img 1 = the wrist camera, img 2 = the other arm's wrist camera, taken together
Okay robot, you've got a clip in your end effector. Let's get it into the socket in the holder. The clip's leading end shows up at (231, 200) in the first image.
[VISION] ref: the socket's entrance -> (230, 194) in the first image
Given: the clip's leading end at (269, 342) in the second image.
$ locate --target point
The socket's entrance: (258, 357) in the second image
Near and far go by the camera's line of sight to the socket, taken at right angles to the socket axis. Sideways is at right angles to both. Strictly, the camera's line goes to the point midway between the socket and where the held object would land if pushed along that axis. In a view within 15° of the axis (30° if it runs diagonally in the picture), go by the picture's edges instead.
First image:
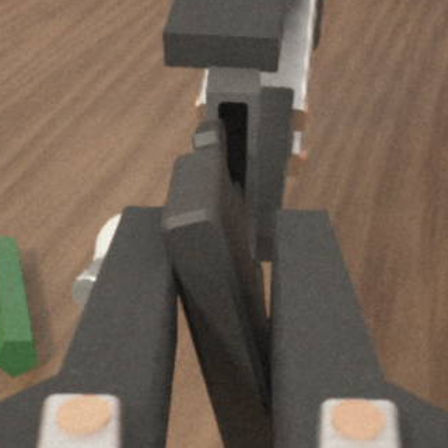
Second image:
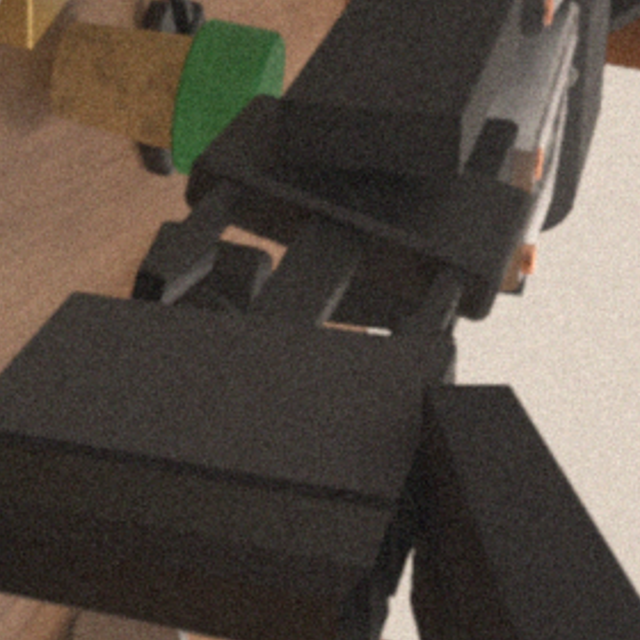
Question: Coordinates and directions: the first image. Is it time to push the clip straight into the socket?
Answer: Not yet. Turn the clip 15.7° clockwise, as seen from its back end. Then slide it straight in.

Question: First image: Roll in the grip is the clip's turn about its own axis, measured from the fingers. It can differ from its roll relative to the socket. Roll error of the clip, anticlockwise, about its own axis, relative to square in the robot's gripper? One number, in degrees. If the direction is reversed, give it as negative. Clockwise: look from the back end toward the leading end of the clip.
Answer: 15.7

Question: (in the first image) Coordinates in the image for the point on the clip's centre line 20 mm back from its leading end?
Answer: (229, 252)

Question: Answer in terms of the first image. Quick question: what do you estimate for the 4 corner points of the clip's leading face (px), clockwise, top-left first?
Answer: (196, 123), (222, 117), (264, 274), (240, 279)

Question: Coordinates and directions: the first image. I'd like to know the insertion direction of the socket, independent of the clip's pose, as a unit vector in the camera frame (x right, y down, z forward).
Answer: [-0.01, -0.29, 0.96]

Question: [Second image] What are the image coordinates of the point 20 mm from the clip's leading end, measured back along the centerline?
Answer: (325, 257)

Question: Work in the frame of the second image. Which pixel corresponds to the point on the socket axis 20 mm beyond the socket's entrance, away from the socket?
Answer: (313, 268)

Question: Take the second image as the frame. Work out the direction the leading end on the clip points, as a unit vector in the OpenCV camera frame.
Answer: [-0.36, 0.37, -0.86]

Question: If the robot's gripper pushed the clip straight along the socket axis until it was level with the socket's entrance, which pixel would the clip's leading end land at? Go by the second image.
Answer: (260, 357)

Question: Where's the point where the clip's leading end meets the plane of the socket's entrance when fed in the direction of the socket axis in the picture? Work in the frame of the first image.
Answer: (231, 193)
